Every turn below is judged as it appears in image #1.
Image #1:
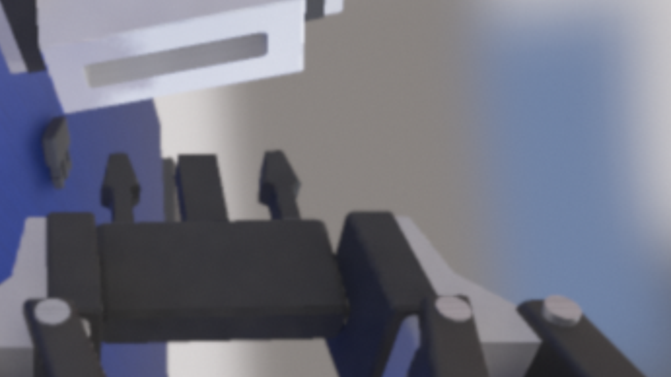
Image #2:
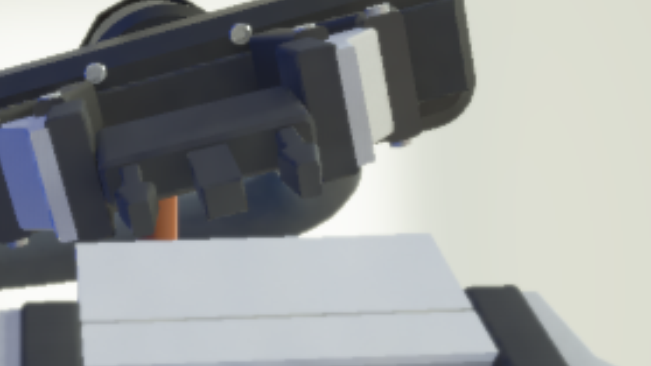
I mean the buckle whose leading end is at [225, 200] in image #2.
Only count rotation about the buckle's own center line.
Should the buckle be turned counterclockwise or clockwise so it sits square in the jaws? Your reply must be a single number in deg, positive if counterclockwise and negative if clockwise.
-1.5
